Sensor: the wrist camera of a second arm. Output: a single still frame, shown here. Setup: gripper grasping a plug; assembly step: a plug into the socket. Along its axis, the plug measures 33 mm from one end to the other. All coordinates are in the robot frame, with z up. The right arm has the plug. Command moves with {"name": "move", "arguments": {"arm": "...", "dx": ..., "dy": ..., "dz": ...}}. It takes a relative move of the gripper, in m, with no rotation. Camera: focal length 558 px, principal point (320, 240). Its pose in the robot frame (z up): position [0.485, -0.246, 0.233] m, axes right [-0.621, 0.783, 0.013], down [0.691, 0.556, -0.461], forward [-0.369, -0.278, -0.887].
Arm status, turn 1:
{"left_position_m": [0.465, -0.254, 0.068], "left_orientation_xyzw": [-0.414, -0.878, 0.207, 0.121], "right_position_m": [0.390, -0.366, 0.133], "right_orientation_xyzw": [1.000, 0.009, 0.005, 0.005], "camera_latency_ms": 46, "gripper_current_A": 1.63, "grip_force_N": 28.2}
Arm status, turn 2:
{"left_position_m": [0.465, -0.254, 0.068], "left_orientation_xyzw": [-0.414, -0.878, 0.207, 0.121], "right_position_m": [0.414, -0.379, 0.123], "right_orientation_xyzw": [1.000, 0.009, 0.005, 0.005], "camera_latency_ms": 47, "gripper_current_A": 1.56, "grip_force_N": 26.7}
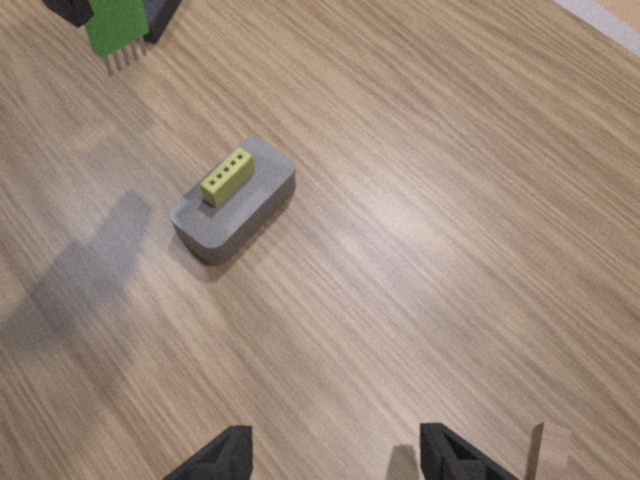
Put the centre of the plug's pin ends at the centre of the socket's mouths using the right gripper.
{"name": "move", "arguments": {"arm": "right", "dx": -0.001, "dy": 0.037, "dz": -0.026}}
